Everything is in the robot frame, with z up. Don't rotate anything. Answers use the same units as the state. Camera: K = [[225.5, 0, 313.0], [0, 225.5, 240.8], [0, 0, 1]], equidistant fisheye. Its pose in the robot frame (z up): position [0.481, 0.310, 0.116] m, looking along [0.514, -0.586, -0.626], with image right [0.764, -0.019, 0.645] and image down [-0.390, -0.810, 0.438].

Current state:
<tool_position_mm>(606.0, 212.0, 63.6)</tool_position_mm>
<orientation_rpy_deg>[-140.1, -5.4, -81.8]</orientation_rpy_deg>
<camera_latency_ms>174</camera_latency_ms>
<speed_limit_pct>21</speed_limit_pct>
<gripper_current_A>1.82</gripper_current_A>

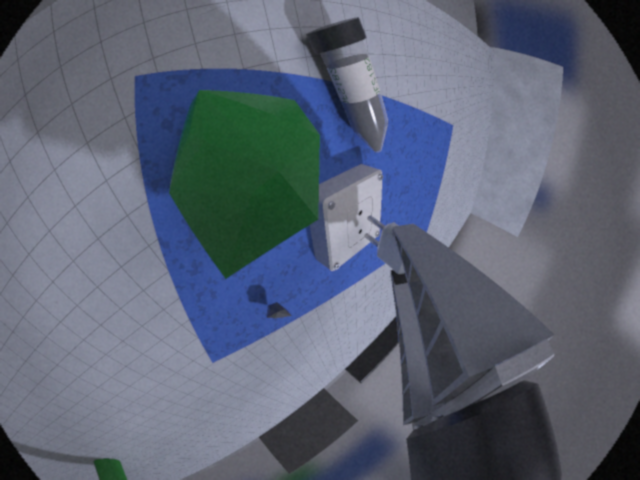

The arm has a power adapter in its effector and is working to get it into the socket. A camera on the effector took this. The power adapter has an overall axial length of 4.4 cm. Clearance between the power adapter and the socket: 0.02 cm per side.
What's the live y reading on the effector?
212.0
